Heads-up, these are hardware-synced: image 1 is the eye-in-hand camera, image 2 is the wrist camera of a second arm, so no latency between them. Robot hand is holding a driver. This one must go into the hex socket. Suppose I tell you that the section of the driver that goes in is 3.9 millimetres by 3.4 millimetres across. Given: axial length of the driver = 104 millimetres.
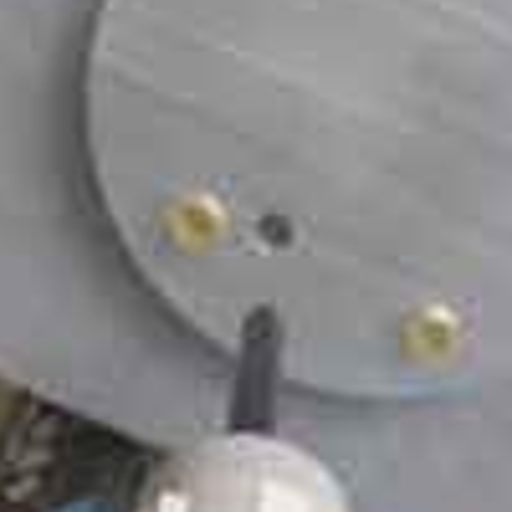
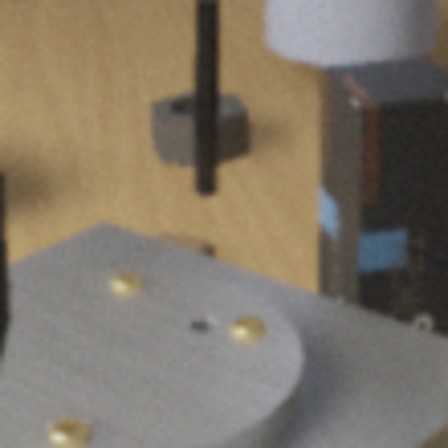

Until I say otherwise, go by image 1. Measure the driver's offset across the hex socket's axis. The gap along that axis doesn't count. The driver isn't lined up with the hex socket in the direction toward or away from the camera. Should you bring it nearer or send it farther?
Nearer
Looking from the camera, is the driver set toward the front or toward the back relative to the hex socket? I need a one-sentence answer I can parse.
It is set toward the back.
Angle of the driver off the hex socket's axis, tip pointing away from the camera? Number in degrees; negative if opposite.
-2.2
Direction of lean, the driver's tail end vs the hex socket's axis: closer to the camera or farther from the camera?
Farther
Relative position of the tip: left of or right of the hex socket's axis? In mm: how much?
Left, 0.6 mm
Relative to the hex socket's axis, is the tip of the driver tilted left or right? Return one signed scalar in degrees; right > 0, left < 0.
1.4
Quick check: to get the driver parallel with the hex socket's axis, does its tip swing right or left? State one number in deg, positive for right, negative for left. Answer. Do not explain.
-1.4
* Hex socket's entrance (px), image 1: (271, 231)
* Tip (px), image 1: (262, 322)
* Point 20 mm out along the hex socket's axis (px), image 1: (270, 294)
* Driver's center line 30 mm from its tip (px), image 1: (246, 488)
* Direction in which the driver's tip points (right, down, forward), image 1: [-0.02, -0.48, 0.88]
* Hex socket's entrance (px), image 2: (203, 325)
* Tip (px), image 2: (205, 193)
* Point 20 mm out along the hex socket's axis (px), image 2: (200, 216)
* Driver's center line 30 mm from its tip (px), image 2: (207, 9)
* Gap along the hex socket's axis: 23.5 mm
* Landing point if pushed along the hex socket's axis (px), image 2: (209, 321)
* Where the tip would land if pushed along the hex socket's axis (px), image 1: (266, 244)
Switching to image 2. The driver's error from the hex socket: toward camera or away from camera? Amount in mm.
Away from camera, 1.2 mm.
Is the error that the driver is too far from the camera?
Yes
